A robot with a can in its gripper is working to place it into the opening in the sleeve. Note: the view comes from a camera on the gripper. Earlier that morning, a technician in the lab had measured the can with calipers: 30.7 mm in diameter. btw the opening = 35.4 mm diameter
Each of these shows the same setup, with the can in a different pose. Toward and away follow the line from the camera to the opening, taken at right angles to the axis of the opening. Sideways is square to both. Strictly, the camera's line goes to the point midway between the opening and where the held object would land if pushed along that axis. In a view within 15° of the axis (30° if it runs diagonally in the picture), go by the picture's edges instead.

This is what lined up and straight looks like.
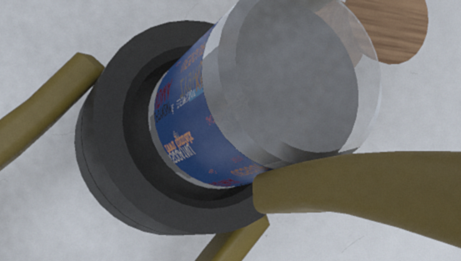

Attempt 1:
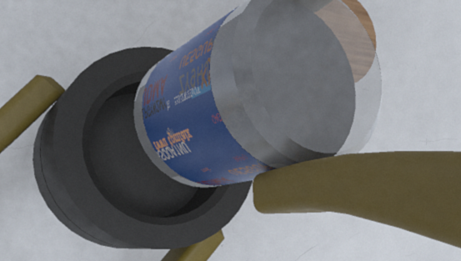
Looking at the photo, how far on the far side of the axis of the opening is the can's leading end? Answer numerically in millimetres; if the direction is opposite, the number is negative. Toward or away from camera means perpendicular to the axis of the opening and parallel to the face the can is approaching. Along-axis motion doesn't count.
3
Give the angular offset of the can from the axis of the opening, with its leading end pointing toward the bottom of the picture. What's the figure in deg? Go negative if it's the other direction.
-1
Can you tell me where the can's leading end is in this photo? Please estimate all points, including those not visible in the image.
[197, 121]
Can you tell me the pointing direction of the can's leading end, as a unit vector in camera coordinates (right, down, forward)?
[-0.62, 0.06, 0.78]

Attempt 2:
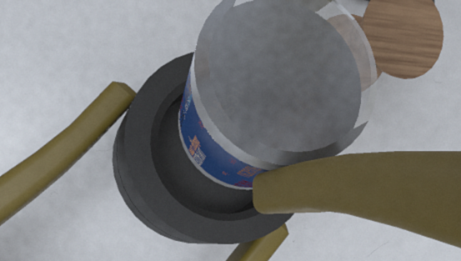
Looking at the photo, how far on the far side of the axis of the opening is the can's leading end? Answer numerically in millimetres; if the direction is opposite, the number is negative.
1
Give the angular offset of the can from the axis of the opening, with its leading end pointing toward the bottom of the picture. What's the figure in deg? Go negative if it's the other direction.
4
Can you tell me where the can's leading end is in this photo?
[243, 127]
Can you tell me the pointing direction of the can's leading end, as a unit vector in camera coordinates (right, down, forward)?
[-0.32, 0.07, 0.94]

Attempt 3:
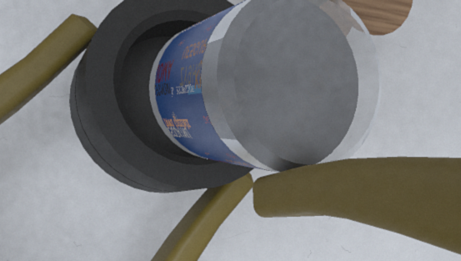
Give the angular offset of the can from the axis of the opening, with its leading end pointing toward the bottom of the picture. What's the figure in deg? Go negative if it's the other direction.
-7
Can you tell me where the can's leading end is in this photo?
[214, 93]
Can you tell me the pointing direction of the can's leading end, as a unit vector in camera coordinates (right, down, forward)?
[-0.52, -0.13, 0.85]

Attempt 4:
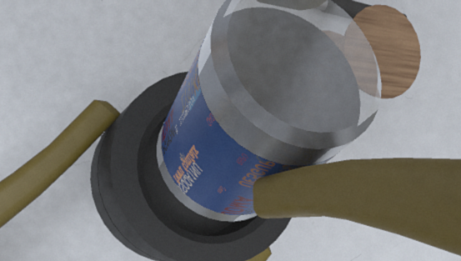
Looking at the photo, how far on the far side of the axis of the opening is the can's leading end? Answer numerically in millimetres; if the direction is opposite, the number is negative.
-3
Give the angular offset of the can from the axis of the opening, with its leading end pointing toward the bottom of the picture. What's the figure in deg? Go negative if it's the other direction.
14
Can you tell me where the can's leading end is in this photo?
[222, 160]
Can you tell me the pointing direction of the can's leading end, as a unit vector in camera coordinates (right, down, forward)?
[-0.46, 0.30, 0.84]

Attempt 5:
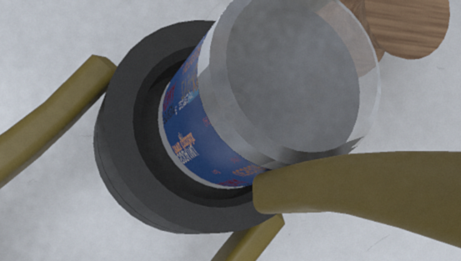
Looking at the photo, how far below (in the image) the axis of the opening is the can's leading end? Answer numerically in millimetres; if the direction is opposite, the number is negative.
0
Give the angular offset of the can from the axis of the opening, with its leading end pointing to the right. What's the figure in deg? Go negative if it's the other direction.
0
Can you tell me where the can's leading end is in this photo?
[223, 125]
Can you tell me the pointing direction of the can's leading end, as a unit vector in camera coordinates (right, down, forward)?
[-0.46, 0.07, 0.89]

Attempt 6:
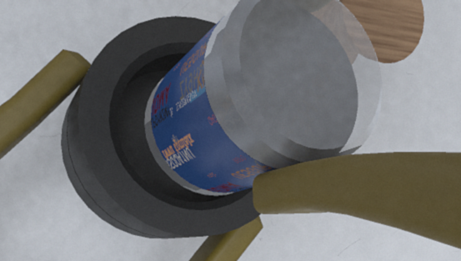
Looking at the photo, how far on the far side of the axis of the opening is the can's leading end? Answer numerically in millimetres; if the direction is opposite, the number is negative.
1
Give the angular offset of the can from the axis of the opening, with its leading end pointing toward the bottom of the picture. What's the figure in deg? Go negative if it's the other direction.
1
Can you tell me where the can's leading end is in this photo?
[209, 131]
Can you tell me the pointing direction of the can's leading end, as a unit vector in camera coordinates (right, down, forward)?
[-0.55, 0.11, 0.83]

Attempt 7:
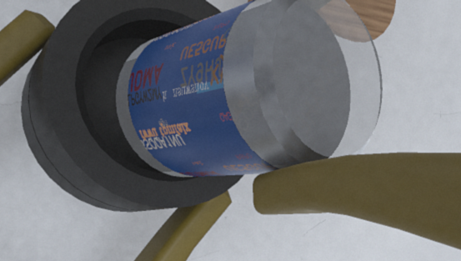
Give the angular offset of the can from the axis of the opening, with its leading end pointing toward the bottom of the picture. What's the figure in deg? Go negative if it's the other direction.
-8
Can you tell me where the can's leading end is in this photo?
[178, 108]
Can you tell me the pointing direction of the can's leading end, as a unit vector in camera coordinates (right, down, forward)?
[-0.74, 0.00, 0.68]
